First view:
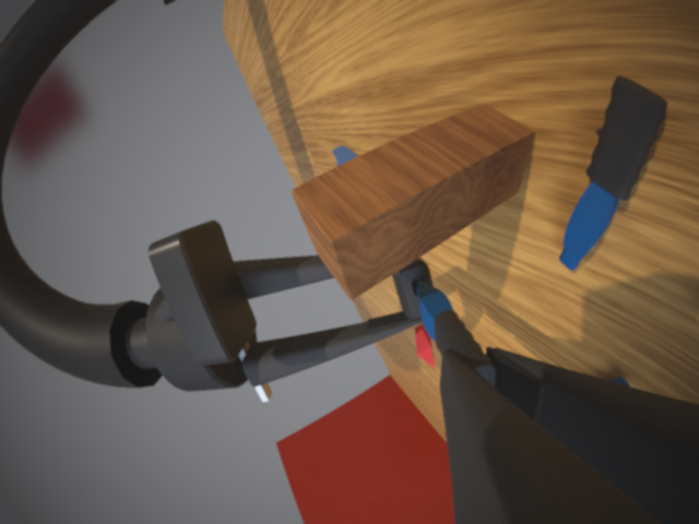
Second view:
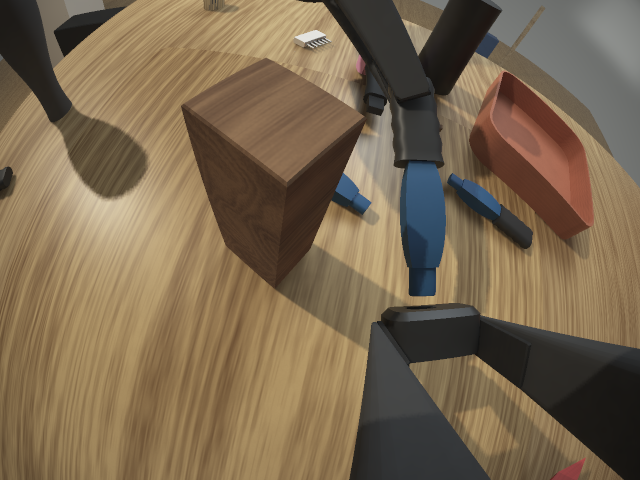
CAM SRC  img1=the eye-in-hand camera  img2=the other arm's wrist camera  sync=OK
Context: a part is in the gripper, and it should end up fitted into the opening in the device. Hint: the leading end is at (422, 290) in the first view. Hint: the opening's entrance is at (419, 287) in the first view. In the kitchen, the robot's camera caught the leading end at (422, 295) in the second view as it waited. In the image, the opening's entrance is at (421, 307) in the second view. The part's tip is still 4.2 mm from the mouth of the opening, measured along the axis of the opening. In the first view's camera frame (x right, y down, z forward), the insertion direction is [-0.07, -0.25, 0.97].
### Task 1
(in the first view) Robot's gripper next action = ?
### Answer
Swing the part's tail end 2.7 deg right, pivoting on its leading end. Twist it 6.2 deg counterclockwise, as seen from its tail end. Then push it straight in.
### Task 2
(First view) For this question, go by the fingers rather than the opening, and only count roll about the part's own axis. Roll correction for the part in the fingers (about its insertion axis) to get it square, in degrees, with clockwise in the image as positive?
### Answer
11.8°
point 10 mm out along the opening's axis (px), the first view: (424, 293)
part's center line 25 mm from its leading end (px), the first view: (433, 309)
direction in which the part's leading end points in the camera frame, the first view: [-0.02, -0.27, 0.96]
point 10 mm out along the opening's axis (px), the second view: (421, 278)
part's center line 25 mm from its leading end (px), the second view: (422, 223)
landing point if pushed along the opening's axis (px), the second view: (422, 307)
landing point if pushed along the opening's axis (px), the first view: (419, 287)
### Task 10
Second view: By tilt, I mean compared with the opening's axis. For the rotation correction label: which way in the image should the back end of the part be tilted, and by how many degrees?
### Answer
Left, 1.5°
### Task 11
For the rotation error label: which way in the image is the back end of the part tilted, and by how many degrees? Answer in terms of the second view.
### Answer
Right, 1.5°
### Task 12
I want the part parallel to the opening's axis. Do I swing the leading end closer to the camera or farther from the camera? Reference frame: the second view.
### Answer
closer
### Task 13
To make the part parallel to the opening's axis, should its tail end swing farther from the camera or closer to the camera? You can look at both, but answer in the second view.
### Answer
farther
